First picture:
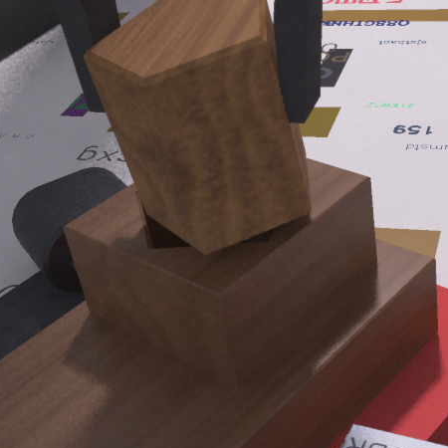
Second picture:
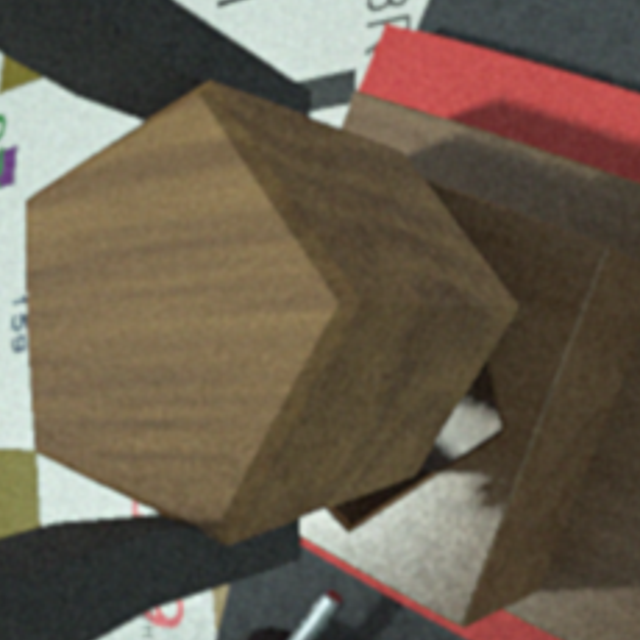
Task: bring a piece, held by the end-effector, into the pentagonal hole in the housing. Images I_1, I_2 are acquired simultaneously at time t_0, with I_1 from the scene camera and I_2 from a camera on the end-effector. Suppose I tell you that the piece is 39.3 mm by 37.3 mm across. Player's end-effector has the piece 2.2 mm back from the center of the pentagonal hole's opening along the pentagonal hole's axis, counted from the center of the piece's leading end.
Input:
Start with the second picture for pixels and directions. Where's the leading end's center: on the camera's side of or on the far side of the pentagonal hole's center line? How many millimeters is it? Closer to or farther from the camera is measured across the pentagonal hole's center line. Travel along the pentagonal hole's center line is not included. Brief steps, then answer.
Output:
The second picture: leading end at [364, 315], pentagonal hole at [358, 362]
The first picture: leading end at [237, 199], pentagonal hole at [218, 200]
Let g be the gap along the axis, d the offset away from the second picture's camera, and s the offset downward in the second picture
s ≈ -6.0 mm
In the second picture it looks -0.3 mm out along the axis: 0.53 g + 0.84 d + 0.04 s = -0.3
In the first picture it looks -0.4 mm out along the axis: 0.86 g + 0.43 d + 0.29 s = -0.4
Solving: g = 2.3 mm, d = -1.5 mm
So: Camera's side, 1.5 mm
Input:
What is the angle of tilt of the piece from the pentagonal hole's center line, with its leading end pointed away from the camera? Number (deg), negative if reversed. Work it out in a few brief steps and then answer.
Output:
If it were straight, the piece would be seen about 32° from end-on
It's seen about 27° from end-on
Its rear end leans 32 - 27 = 5° towards the camera, so its leading end points away from the camera
So: 5
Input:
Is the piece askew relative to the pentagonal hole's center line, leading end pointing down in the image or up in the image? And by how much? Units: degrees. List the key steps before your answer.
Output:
Leading end at [364, 315]
30 mm back along its center line: [224, 315]
If it were straight, that would be at [205, 289]
The difference has a component of 23.8 px down in the image
At about 10.4 px/mm, that's 23.8 / 10.4 = 2.3 mm
Its rear end leans asin(2.3 / 30) = 4° that way, so its leading end points up in the image
So: Up, 4°
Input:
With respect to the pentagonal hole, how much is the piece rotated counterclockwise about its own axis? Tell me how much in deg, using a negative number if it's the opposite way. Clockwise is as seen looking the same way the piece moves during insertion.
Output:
23
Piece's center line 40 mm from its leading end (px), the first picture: [184, 37]
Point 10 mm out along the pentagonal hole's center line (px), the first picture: [210, 163]
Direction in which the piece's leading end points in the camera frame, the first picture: [0.20, 0.77, 0.60]
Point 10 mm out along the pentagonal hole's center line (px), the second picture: [313, 359]
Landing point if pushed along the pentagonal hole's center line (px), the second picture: [373, 316]
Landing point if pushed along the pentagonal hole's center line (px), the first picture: [238, 207]
